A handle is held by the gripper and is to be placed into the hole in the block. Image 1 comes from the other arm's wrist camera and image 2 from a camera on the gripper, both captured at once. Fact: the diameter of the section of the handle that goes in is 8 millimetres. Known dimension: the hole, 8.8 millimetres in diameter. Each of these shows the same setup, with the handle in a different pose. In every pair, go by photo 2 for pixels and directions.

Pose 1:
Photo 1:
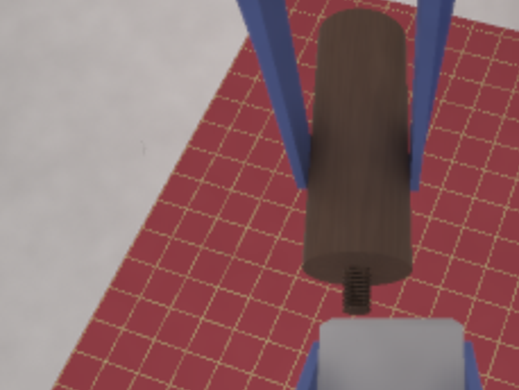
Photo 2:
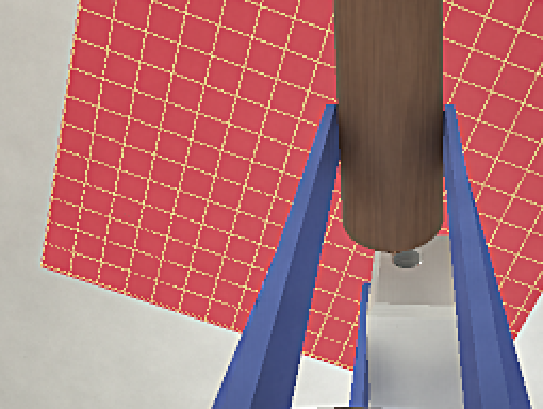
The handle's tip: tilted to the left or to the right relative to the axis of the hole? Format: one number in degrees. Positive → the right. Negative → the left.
0

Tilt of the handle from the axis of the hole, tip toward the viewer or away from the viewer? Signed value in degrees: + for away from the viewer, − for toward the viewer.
+2

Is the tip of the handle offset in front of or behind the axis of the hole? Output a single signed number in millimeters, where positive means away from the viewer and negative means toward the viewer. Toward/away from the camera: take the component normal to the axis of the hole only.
-2.6

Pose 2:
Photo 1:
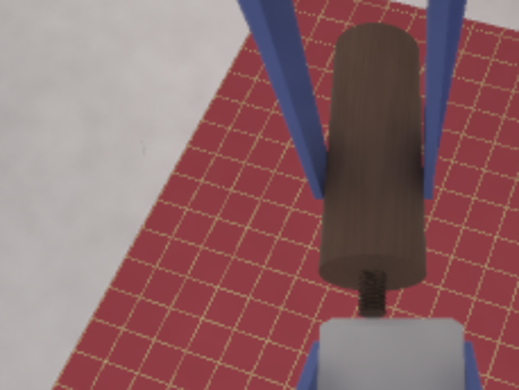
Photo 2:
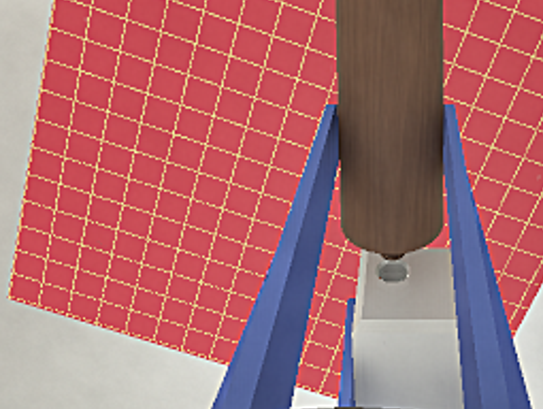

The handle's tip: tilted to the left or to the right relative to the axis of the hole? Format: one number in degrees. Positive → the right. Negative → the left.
0

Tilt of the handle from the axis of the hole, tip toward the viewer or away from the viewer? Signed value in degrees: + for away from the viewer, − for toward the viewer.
0

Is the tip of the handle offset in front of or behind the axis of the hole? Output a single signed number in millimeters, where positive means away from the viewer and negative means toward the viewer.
0.0

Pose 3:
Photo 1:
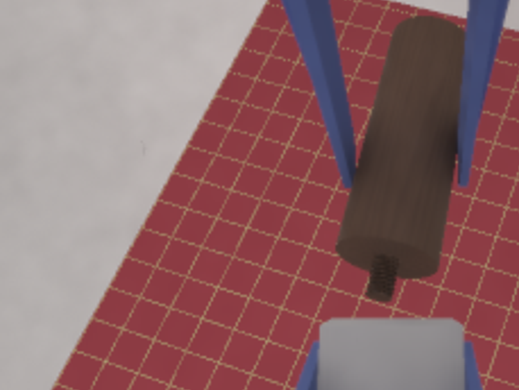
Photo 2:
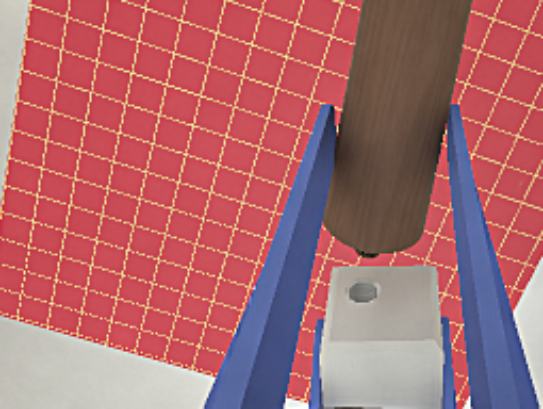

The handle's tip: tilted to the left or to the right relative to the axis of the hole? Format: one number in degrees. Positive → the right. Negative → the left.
-11

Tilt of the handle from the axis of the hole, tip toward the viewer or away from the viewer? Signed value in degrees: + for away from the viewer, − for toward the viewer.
+1

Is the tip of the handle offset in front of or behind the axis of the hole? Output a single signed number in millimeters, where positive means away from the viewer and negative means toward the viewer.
+2.7
